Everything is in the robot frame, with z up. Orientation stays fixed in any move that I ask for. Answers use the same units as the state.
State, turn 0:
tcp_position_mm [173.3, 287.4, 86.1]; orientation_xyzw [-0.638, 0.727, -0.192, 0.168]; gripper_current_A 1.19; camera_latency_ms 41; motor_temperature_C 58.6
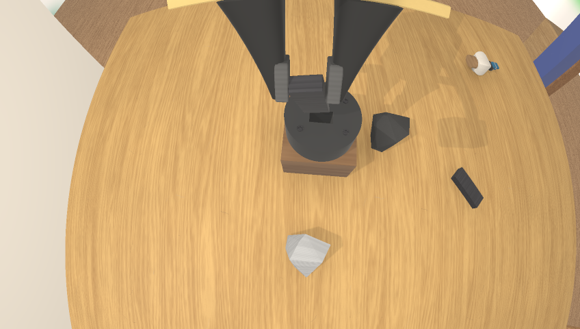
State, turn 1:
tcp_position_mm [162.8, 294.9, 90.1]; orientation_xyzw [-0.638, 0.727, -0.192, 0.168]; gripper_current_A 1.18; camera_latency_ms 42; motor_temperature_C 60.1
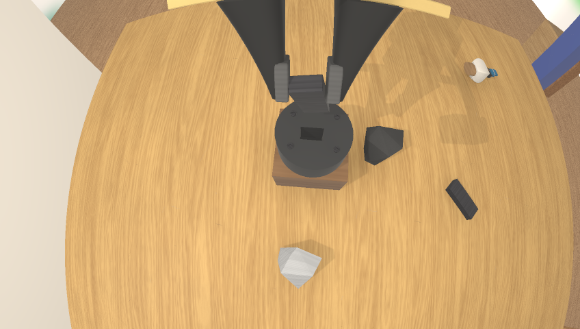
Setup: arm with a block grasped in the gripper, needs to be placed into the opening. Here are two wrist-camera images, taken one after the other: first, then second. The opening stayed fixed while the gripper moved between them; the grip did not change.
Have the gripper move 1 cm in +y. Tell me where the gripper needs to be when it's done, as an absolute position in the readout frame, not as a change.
[162.8, 304.9, 90.1]
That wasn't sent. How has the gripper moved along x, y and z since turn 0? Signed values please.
[-10.5, 7.5, 4.0]
